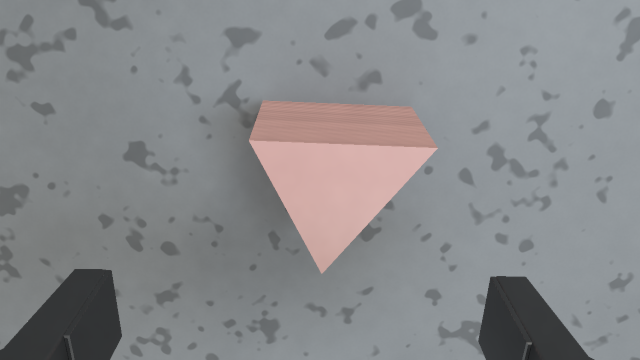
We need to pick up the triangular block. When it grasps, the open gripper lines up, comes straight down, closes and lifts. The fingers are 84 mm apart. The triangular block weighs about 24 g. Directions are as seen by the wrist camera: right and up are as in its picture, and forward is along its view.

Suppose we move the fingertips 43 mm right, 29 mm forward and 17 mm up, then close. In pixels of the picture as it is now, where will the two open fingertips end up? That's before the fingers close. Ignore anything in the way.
(309, 220) and (600, 226)

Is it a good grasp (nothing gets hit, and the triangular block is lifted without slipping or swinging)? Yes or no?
No
